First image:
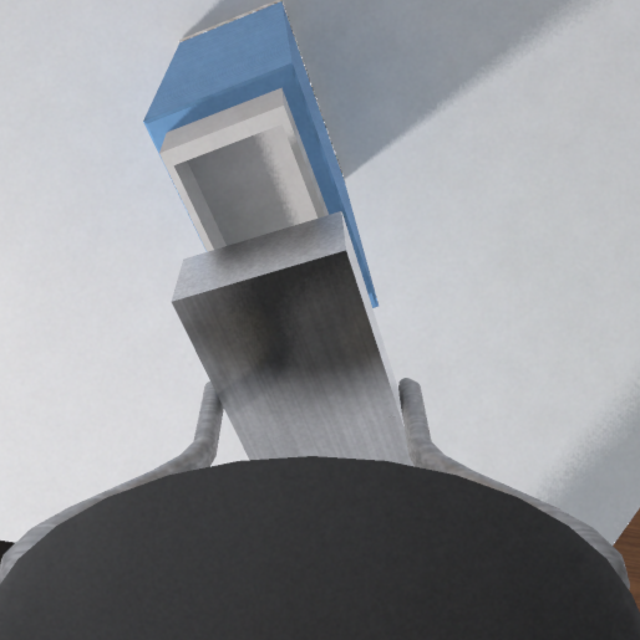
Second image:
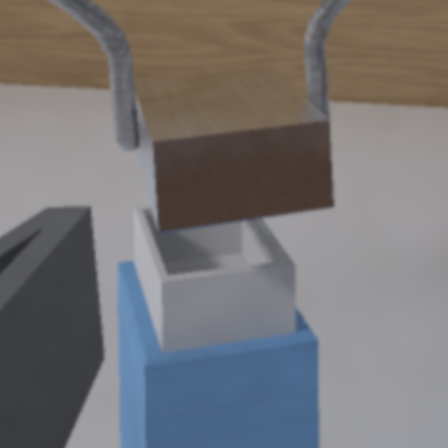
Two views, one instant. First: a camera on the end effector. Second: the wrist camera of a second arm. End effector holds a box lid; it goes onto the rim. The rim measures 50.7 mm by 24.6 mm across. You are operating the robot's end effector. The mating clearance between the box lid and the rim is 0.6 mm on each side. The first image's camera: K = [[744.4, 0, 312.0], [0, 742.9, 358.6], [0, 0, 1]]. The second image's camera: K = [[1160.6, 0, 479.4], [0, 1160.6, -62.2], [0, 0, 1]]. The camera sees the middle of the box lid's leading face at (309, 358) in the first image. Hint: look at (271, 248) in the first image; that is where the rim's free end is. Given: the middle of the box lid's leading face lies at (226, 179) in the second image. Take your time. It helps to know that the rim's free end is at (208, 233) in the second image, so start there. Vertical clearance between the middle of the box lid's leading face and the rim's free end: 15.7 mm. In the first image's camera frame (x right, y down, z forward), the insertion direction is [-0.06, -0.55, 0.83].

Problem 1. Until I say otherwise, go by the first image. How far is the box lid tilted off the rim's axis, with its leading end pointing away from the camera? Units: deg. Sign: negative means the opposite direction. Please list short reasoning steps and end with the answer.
Leading end at (309, 358)
10 mm back along its center line: (310, 389)
If it were straight, that would be at (312, 388)
The difference has a component of 0.7 px farther from the camera
At about 4.41 px/mm, that's 0.7 / 4.41 = 0.2 mm
Its tail end leans asin(0.2 / 10) = 1° that way, so its leading end points closer to the camera
=> -1
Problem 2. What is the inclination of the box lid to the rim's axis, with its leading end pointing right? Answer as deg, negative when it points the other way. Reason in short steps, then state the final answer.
Leading end at (309, 358)
10 mm back along its center line: (310, 389)
If it were straight, that would be at (312, 388)
The difference has a component of 2.5 px left
At about 5.43 px/mm, that's 2.5 / 5.43 = 0.5 mm
Its tail end leans asin(0.5 / 10) = 3° that way, so its leading end points right
=> +3
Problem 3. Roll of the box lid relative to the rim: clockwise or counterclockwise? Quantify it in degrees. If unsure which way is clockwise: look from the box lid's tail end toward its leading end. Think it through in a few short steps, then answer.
Across its leading end, its midline runs from (239, 377) to (382, 338)
Matched to the rim, that would run from (240, 379) to (381, 336)
So it's rolled about 2° clockwise
=> 2° clockwise
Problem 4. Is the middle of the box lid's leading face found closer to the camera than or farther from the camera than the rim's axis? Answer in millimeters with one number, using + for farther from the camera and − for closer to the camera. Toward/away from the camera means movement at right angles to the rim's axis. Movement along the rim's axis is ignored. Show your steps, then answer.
The first image: leading end at (309, 358), rim at (271, 248)
The second image: leading end at (226, 179), rim at (208, 233)
Let g be the gap along the axis, d the offset away from the first image's camera, and s the offset to the right in the first image
s ≈ 5.9 mm
In the first image it looks 21.6 mm out along the axis: 0.42 g + 0.91 d - 0.04 s = 21.6
In the second image it looks 9.8 mm out along the axis: 0.95 g - 0.29 d - 0.04 s = 9.8
Solving: g = 15.7 mm, d = 16.8 mm
=> +16.8
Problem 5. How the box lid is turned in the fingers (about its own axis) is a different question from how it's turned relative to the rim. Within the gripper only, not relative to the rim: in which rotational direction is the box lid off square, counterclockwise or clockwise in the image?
Counterclockwise
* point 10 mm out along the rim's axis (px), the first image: (272, 270)
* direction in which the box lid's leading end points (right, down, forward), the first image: [-0.02, -0.56, 0.83]
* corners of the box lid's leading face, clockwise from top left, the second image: (136, 154), (276, 137), (334, 208), (158, 234)
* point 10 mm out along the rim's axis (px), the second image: (207, 185)
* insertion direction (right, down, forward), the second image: [0.00, 1.00, 0.06]
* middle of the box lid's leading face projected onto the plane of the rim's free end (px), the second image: (226, 260)
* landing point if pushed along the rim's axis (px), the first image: (305, 318)
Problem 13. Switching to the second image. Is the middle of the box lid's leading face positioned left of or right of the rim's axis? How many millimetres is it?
3.5 mm right
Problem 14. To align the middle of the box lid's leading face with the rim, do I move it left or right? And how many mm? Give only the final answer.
3.5 mm left
